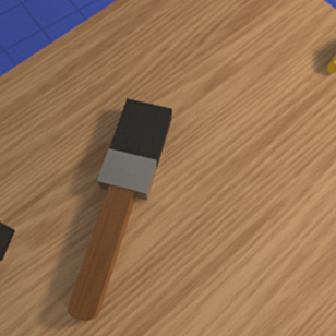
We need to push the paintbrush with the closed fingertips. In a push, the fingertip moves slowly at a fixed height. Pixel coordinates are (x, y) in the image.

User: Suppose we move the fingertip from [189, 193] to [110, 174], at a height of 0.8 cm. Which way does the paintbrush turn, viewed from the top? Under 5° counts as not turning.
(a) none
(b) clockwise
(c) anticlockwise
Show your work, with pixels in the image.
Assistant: In the image, it goes mostly left.
The center of mass is at [123, 189].
The push's line passes above the center of mass.
Pushing left, above the center of mass, turns it counterclockwise.
Answer: c
